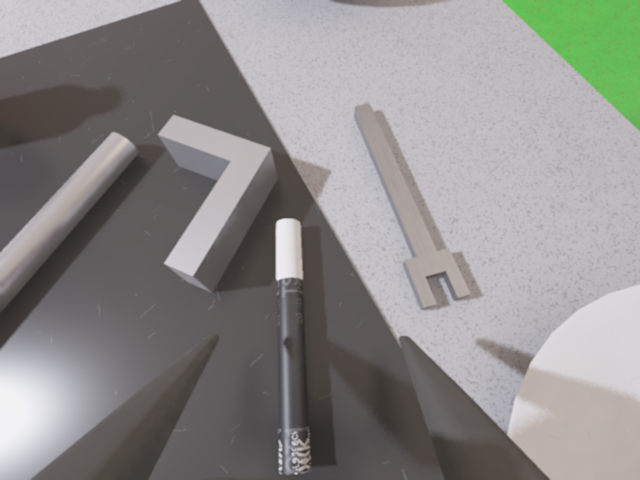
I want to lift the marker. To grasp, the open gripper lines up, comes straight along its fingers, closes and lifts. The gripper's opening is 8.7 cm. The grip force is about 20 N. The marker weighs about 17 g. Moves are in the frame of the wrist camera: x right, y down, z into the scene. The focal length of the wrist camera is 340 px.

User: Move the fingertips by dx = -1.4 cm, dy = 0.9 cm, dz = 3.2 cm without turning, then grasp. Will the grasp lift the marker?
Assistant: Yes
